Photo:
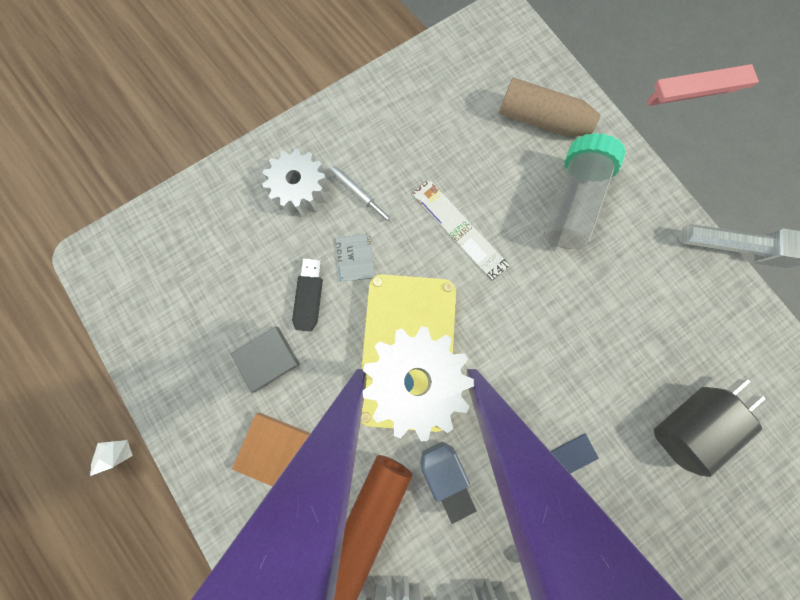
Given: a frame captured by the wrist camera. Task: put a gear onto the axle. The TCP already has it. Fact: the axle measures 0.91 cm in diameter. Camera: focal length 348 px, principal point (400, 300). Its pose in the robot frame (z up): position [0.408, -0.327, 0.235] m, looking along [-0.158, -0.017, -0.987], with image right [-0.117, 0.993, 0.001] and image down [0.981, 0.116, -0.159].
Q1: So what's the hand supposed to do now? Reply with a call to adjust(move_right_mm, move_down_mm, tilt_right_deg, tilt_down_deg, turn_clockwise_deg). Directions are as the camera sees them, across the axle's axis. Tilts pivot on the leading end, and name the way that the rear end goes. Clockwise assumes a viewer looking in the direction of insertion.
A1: adjust(-5.1, 0.8, 0, 5, 0)
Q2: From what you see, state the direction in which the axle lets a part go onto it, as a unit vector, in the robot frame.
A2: [0.00, 0.00, -1.00]
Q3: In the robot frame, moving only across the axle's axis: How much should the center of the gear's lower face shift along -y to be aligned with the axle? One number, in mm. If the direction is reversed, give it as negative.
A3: 4.9
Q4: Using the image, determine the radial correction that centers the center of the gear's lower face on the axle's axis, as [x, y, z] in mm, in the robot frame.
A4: [1.4, -4.9, 0.0]
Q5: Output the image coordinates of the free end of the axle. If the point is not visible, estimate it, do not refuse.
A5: (403, 383)
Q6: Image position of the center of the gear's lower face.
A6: (415, 382)
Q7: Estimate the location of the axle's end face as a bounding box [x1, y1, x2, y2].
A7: [393, 372, 414, 393]
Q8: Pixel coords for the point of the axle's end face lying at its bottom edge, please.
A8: (403, 394)
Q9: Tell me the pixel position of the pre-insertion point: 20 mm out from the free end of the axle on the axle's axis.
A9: (404, 387)
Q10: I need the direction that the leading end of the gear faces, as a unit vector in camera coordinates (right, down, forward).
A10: [0.00, 0.24, 0.97]
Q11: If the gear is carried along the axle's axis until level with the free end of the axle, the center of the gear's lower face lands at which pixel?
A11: (415, 381)
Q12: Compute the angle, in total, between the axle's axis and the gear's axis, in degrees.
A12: 5 deg
